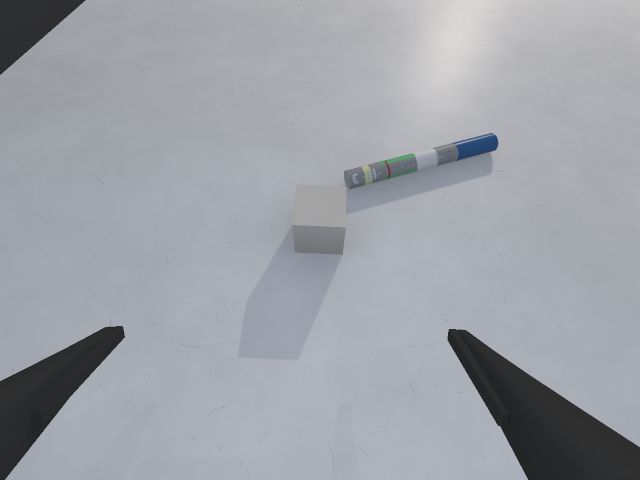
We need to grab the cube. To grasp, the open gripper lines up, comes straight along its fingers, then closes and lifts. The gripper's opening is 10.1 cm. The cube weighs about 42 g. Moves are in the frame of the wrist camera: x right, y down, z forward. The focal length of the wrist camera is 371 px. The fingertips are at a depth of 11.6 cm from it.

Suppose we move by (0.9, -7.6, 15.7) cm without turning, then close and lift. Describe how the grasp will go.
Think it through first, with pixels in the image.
Open fingertips: (249, 175) and (386, 176)
Their height above the table: 3.6 cm
Way in: clear.
Between the pads: nothing. They close 0.3 cm to the side of it.
Answer: The fingers miss it, and close on air.

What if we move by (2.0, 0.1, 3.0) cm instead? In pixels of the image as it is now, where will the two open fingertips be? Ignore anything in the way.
(215, 314) and (471, 316)

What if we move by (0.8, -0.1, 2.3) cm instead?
(178, 314) and (447, 316)

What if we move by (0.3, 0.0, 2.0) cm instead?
(161, 318) and (437, 320)

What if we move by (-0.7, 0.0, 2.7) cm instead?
(143, 314) and (406, 316)

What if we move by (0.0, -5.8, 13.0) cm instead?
(228, 195) and (380, 197)

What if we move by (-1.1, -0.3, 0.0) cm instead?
(89, 321) and (411, 324)

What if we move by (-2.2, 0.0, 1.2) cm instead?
(79, 322) and (370, 324)

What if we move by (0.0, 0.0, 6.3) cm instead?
(193, 299) and (402, 301)
